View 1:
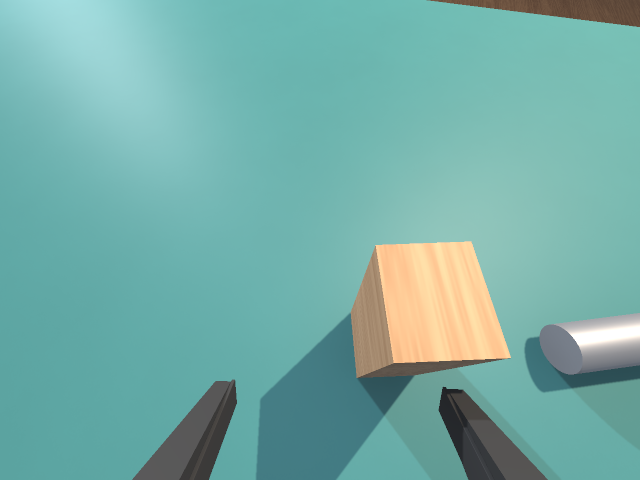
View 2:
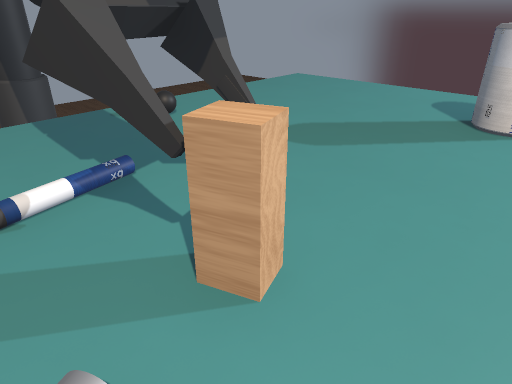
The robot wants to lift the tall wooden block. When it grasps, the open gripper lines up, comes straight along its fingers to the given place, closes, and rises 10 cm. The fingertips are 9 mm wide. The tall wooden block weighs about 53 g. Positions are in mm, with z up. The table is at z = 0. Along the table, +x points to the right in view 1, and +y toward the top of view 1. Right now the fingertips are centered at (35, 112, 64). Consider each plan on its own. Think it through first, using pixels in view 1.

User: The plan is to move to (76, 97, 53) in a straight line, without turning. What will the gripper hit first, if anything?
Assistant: Path of the gripper's tip: (337, 394) to (466, 448)
Height above the table: 64 mm to 53 mm
Nothing is in the way.
Answer: Nothing

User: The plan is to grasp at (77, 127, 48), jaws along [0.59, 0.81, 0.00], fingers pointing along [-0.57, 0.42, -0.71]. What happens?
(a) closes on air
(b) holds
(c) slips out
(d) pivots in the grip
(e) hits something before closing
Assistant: Open fingertips: (405, 428) and (474, 285)
Their height above the table: 48 mm
Way in: clear.
The fingers overlap it by 12 mm from their tips.
They meet a corner or a slope.
That's too steep for friction to hold.
Answer: c

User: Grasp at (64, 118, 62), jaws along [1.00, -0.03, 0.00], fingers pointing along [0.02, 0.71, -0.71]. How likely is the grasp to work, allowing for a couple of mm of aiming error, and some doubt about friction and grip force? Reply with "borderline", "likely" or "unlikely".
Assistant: Open fingertips: (327, 371) and (522, 377)
Their height above the table: 62 mm
Way in: clear.
The fingers overlap it by 3 mm from their tips.
They meet a corner or a slope.
That's too steep for friction to hold.
Answer: unlikely

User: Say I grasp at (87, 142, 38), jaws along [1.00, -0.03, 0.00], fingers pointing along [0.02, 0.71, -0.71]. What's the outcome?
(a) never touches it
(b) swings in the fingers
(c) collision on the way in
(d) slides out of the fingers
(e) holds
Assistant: Open fingertips: (378, 315) and (522, 319)
Their height above the table: 38 mm
Way in: a finger hits the tall wooden block at (397, 366).
Answer: c

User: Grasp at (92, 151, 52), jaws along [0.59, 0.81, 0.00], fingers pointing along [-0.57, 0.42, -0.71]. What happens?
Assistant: Open fingertips: (439, 352) and (498, 233)
Their height above the table: 52 mm
Way in: a finger hits the tall wooden block at (475, 364).
Answer: A finger hits the tall wooden block on the way in.
